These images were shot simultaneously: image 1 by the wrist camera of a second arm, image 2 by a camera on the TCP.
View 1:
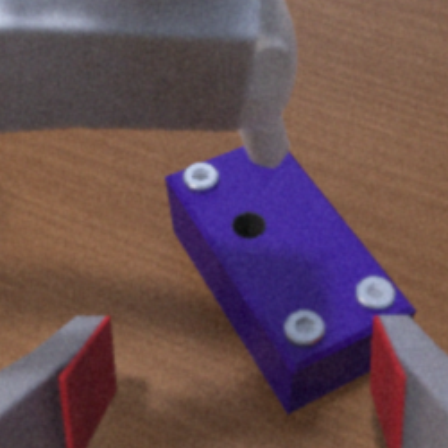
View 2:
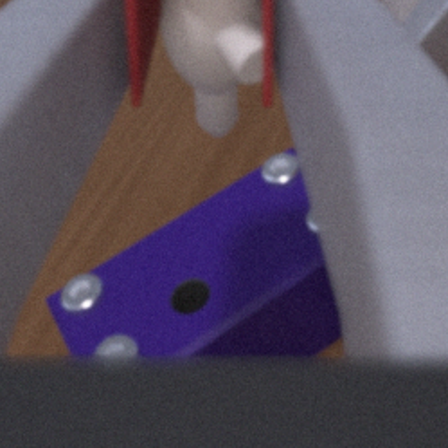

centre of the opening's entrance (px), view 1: (249, 225)
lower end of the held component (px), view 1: (272, 160)
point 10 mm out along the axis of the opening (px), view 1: (248, 189)
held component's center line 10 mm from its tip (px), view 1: (258, 119)
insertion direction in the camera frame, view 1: [-0.02, 0.51, 0.86]
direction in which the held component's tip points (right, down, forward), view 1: [0.18, 0.31, 0.93]
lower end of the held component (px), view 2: (218, 130)
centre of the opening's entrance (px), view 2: (190, 296)
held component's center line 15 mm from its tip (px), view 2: (214, 62)
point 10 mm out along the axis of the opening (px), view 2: (173, 252)
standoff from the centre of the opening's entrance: 29 mm
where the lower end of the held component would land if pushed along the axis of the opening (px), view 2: (260, 264)
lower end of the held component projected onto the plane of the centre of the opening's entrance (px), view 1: (268, 275)
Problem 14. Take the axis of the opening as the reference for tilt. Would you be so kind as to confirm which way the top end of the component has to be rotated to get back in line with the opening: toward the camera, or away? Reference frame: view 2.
Away
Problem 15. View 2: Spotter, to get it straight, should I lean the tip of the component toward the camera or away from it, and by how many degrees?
Toward the camera, 14.8°
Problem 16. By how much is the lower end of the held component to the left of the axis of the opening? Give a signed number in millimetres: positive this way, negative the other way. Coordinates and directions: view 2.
-12
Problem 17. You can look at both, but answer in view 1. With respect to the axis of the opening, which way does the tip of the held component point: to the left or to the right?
right
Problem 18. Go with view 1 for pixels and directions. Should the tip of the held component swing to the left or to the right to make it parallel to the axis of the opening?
left
